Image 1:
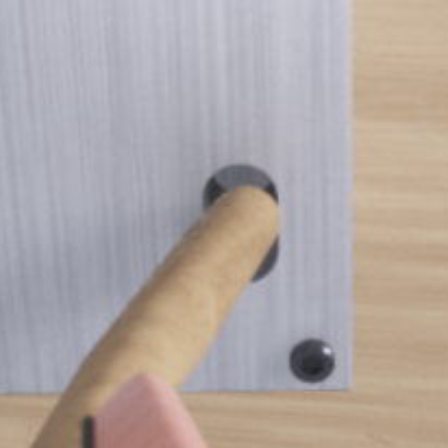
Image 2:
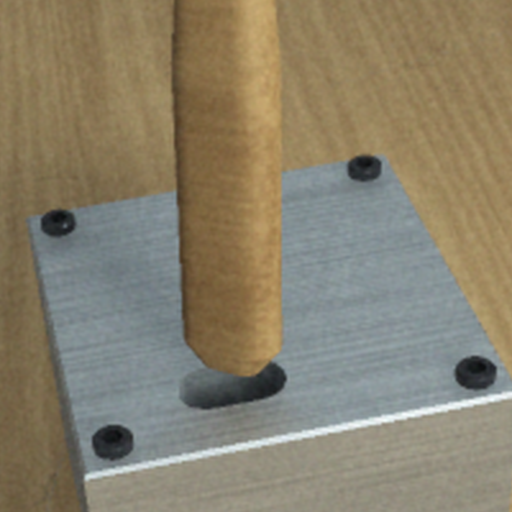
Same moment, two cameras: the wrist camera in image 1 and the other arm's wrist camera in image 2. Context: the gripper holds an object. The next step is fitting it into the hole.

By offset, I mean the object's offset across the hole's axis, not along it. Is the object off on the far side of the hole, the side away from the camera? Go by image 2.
Yes
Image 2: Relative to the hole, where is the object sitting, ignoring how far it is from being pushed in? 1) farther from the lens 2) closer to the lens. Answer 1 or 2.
1
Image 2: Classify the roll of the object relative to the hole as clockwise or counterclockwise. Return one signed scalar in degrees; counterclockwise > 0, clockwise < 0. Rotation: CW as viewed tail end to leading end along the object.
-43
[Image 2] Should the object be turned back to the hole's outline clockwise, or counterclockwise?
counterclockwise
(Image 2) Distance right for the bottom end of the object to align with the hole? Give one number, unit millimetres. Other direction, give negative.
-0.5
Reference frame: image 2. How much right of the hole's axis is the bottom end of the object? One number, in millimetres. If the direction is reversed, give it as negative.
0.5
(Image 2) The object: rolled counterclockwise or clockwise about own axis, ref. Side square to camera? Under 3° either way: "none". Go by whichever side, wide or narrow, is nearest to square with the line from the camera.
clockwise
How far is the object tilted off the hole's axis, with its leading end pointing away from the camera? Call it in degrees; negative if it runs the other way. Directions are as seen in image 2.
-12
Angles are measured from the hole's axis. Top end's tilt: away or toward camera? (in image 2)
away
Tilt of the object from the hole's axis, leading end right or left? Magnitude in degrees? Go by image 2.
left, 2°
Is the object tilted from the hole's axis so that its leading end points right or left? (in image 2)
left
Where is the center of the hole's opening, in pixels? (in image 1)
[240, 225]
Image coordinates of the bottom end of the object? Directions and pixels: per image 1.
[234, 229]
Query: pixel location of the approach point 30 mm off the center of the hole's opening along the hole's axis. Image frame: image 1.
[237, 320]
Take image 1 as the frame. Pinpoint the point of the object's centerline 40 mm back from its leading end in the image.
[156, 339]
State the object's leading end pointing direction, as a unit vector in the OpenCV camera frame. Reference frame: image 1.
[0.32, -0.33, 0.89]
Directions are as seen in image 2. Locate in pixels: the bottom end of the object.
[233, 365]
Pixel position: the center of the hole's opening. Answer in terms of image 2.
[231, 383]
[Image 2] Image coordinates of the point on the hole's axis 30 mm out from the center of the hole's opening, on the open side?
[219, 220]
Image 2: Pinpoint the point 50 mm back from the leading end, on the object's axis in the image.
[224, 36]
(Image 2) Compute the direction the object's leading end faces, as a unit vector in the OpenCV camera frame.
[0.04, 0.83, 0.56]
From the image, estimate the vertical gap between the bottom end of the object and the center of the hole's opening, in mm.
3.0 mm
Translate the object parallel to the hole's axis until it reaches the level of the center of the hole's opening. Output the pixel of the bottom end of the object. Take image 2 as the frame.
[234, 379]
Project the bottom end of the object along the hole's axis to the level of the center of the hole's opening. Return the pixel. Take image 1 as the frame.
[234, 221]
